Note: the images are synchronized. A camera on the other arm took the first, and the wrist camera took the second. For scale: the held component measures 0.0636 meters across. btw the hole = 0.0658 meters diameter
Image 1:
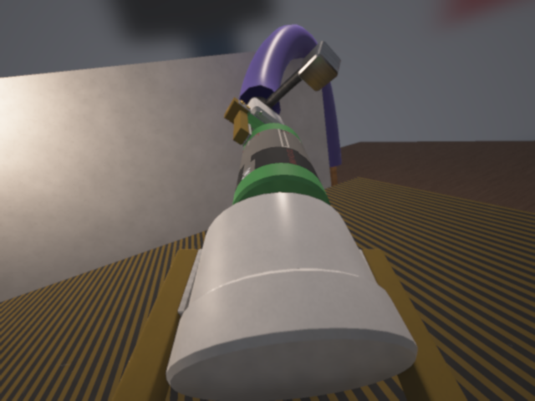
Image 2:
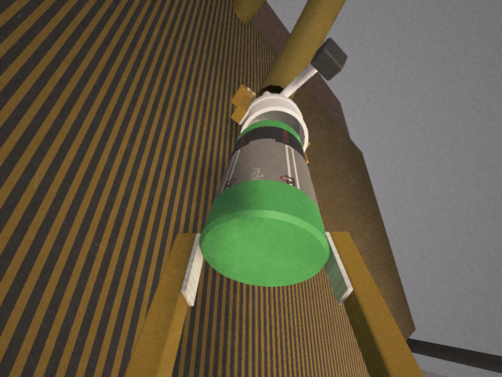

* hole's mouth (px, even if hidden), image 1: (276, 249)
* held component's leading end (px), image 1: (281, 220)
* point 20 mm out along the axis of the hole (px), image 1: (273, 222)
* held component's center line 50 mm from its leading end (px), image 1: (276, 180)
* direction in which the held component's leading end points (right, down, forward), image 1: [0.02, 0.58, -0.81]
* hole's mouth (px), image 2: (273, 142)
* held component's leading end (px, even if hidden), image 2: (268, 152)
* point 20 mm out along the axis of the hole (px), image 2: (274, 151)
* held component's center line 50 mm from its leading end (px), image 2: (266, 184)
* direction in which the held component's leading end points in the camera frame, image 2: [0.10, -0.62, 0.78]
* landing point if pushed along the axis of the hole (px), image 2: (267, 141)
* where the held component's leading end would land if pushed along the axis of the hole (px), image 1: (286, 252)
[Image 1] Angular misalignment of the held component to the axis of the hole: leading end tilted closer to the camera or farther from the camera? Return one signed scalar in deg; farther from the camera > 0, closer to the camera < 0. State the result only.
-2
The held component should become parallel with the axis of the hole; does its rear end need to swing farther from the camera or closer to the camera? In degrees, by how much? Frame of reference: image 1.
closer, 2°
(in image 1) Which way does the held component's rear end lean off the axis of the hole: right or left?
right
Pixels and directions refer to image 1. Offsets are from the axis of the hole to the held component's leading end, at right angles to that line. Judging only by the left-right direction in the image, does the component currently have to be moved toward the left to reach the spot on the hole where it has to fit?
Yes
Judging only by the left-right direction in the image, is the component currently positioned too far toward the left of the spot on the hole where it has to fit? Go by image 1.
No
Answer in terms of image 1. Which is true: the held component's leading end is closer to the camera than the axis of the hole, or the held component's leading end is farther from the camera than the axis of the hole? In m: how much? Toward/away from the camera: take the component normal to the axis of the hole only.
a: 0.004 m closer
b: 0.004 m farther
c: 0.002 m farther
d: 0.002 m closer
b
